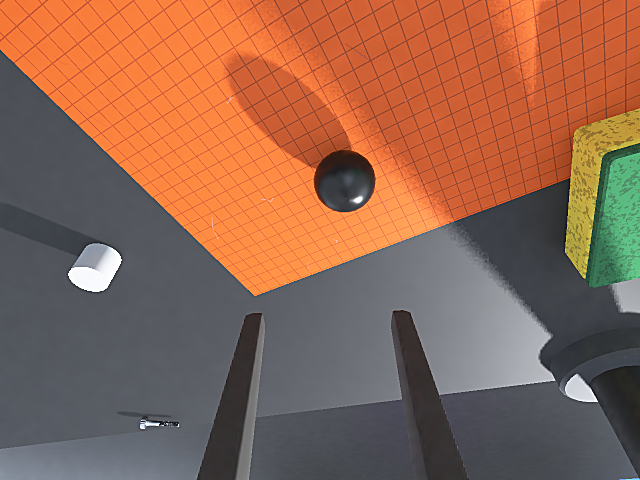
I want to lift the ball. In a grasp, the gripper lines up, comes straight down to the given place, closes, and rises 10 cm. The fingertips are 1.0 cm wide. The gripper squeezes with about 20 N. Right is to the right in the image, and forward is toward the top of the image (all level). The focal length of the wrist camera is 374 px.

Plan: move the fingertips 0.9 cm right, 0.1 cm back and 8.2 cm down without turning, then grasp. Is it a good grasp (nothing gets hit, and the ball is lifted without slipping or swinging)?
Yes.

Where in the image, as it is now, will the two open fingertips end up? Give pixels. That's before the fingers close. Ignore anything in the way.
(301, 184) and (386, 182)

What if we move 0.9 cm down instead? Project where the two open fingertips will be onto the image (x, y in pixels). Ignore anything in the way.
(266, 298) and (387, 296)

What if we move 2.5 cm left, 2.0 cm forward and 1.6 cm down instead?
(186, 241) and (314, 238)

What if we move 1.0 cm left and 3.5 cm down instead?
(247, 247) and (352, 244)

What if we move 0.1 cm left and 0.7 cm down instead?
(263, 304) and (385, 301)

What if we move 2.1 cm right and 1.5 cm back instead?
(326, 345) and (445, 342)

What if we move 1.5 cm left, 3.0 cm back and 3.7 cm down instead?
(245, 292) and (337, 290)

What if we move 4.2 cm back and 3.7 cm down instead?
(281, 308) and (368, 306)
